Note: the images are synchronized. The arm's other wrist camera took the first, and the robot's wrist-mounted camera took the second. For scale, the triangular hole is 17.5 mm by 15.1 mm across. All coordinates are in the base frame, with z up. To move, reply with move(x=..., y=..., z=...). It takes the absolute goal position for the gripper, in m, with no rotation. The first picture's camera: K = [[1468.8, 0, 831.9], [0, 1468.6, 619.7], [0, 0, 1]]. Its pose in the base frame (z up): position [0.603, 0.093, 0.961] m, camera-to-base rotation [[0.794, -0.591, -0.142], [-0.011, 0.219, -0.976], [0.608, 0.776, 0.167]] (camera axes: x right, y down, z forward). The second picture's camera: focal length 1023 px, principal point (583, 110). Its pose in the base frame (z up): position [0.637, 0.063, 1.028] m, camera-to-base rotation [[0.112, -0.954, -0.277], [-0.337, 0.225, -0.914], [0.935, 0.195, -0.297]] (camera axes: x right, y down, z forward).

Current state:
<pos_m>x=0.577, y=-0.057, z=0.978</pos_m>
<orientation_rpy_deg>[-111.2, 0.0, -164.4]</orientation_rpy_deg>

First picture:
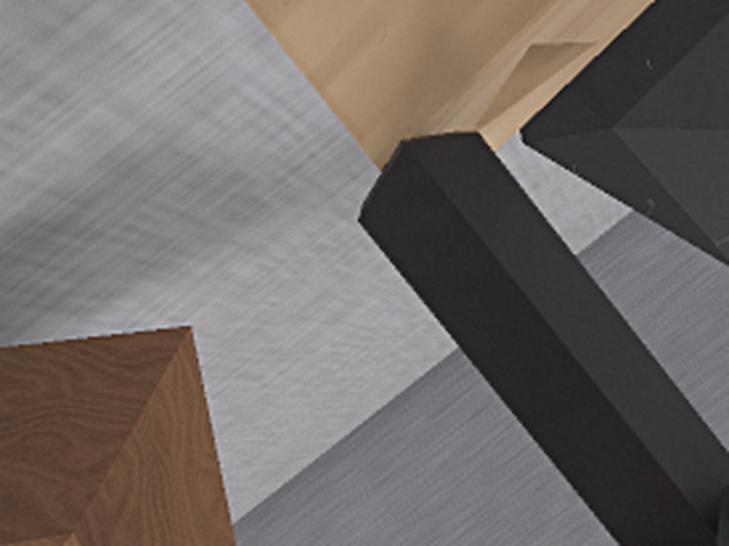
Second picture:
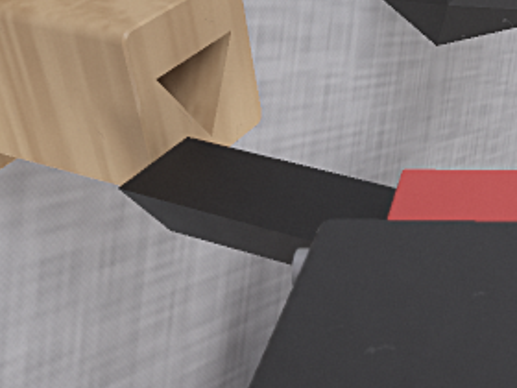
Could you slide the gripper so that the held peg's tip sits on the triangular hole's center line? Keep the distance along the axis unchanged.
move(x=0.590, y=-0.068, z=0.978)
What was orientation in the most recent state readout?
[-111.2, 0.0, -164.4]
